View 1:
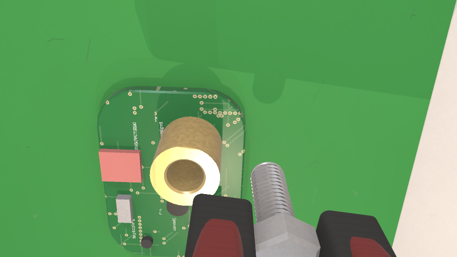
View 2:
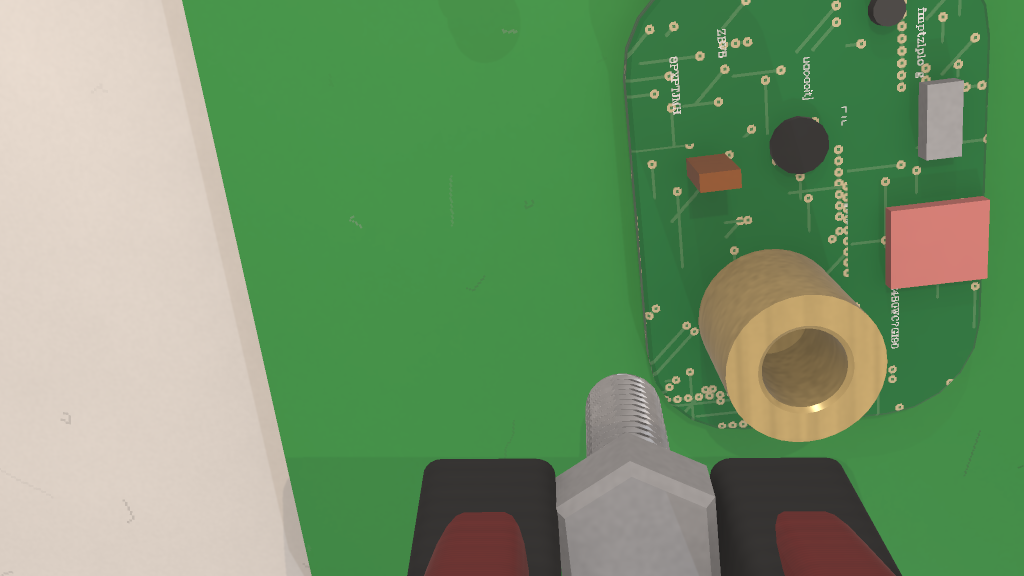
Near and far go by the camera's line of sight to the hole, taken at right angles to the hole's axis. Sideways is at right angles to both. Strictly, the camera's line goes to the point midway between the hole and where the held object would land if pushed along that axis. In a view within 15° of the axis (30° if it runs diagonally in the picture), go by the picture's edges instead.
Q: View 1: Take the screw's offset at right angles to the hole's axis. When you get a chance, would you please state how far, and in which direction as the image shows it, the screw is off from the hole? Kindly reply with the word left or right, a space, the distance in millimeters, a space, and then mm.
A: right 19.3 mm
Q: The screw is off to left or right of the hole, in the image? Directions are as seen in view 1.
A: Right
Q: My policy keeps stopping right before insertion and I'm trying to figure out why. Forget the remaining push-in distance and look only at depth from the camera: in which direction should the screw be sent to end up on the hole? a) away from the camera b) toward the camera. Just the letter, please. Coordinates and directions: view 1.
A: a
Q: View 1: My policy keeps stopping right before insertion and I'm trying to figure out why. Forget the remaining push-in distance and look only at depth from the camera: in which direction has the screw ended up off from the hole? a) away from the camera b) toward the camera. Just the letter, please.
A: b
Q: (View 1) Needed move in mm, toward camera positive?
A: -1.8 mm
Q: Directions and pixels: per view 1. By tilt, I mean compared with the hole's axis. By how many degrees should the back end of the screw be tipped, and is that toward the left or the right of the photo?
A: 3°, toward the left.
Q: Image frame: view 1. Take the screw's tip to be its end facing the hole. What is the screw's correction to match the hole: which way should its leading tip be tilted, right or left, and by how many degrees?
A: Right, 3 degrees
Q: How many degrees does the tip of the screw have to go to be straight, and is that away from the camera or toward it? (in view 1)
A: 3°, away from the camera
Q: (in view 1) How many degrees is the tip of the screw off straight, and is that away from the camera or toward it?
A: 3°, toward the camera
